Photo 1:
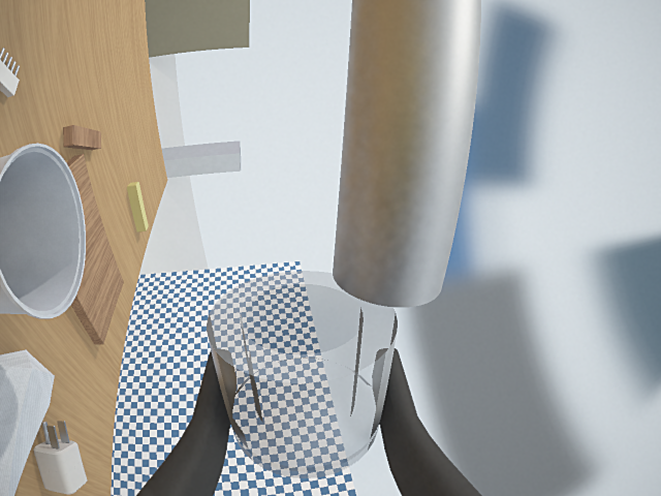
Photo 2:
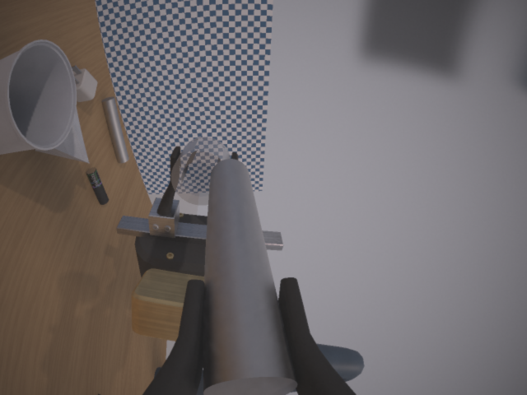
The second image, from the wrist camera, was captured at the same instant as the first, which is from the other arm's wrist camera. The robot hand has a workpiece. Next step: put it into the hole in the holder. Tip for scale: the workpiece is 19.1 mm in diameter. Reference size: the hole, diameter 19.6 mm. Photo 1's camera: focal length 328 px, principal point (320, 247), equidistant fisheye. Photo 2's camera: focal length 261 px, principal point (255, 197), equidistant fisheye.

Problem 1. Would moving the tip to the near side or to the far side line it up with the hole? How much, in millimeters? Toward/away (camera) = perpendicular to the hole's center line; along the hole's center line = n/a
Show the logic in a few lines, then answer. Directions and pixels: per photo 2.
Photo 2: tip at (229, 177), hole at (200, 179)
Photo 1: tip at (387, 276), hole at (301, 314)
Let g be the gap along the axis, d the offset away from photo 2's camera, and s the offset to the right in photo 2
s ≈ 14.5 mm
In photo 2 it looks -5.1 mm out along the axis: 0.43 g + 0.89 d - 0.11 s = -5.1
In photo 1 it looks 5.9 mm out along the axis: 0.82 g - 0.57 d - 0.04 s = 5.9
Solving: g = 3.9 mm, d = -5.8 mm
So: far side, 5.8 mm
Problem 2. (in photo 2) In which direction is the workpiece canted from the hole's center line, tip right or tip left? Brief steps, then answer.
Tip at (229, 177)
50 mm back along its center line: (235, 243)
If it were straight, that would be at (227, 240)
The difference has a component of 8.0 px right
At about 3.07 px/mm, that's 8.0 / 3.07 = 2.6 mm
Its rear end leans asin(2.6 / 50) = 3° that way, so its tip points left
So: left
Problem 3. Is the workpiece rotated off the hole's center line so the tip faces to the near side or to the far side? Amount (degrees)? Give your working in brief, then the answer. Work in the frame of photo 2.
Tip at (229, 177)
50 mm back along its center line: (235, 243)
If it were straight, that would be at (227, 240)
The difference has a component of 2.2 px to the far side
At about 2.42 px/mm, that's 2.2 / 2.42 = 0.9 mm
Its rear end leans asin(0.9 / 50) = 1° that way, so its tip points to the near side
So: near side, 1°
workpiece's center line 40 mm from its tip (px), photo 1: (415, 30)
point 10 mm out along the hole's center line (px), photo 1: (300, 257)
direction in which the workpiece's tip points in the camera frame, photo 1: [-0.06, 0.91, 0.41]
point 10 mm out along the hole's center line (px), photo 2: (197, 188)
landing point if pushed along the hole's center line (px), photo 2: (230, 173)
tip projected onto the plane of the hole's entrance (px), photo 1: (385, 295)
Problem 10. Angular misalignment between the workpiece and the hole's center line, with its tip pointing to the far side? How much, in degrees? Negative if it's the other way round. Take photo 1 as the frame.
+1
